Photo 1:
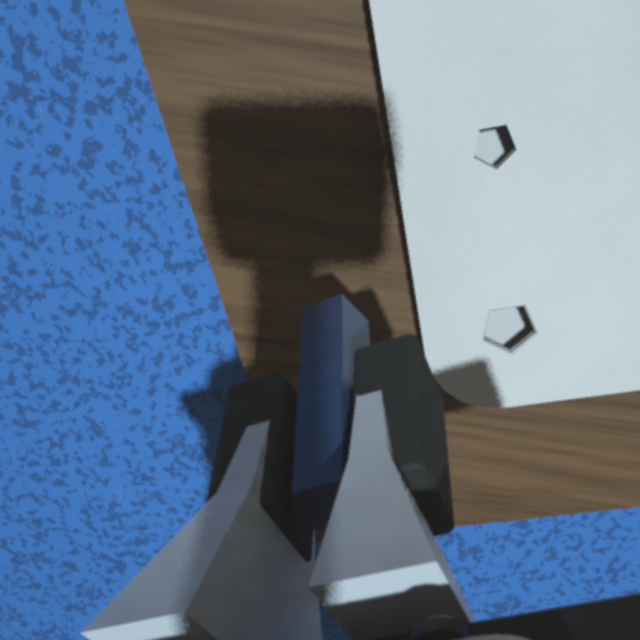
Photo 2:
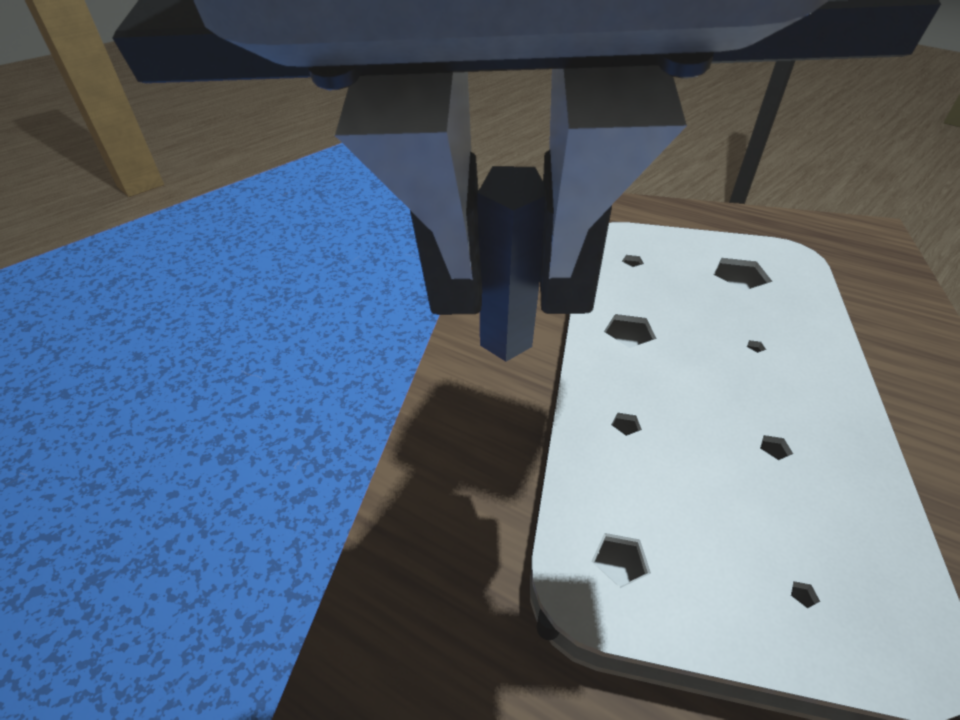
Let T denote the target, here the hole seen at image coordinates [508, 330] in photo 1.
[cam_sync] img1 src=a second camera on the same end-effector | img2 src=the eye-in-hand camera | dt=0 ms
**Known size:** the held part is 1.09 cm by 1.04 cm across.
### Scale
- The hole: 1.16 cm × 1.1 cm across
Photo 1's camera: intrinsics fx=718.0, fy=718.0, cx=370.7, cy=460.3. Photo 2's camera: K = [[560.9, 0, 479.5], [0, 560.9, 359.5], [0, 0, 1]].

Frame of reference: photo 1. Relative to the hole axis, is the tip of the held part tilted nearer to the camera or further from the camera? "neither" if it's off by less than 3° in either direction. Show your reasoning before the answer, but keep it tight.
If it were straight, the held part would be seen about 26° from end-on
It's seen about 36° from end-on
Its tail end leans 36 - 26 = 10° further from the camera, so its tip points nearer to the camera
So: Nearer

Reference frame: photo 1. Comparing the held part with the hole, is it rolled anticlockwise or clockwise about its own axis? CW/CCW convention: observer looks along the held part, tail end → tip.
Anticlockwise

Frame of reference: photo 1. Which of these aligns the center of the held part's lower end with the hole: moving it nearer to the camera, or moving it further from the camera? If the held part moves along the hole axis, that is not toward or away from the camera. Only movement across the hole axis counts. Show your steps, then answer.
Photo 1: tip at (333, 323), hole at (508, 330)
Photo 2: tip at (506, 339), hole at (621, 558)
Let g be the gap along the axis, d the offset away from photo 1's camera, and s the offset to the right in photo 1
s ≈ -32.6 mm
In photo 1 it looks -8.7 mm out along the axis: 0.46 g + 0.87 d + 0.19 s = -8.7
In photo 2 it looks 31.3 mm out along the axis: 0.48 g - 0.86 d + 0.17 s = 31.3
Solving: g = 36.8 mm, d = -22.3 mm
So: Further

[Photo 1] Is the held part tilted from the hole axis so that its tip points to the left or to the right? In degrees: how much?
Left, 3°

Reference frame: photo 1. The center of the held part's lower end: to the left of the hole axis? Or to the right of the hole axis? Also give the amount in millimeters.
Left, 32.6 mm

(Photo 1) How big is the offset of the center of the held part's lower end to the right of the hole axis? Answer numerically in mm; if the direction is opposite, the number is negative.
-32.6
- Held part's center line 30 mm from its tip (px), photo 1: (332, 455)
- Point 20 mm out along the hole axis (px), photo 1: (520, 375)
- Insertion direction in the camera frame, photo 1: [0.04, -0.60, 0.80]
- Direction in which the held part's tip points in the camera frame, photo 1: [-0.03, -0.73, 0.69]
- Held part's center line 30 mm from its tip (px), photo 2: (511, 231)
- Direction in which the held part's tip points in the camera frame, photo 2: [0.01, 0.57, 0.82]
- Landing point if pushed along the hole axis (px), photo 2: (502, 445)
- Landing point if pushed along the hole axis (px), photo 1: (348, 244)
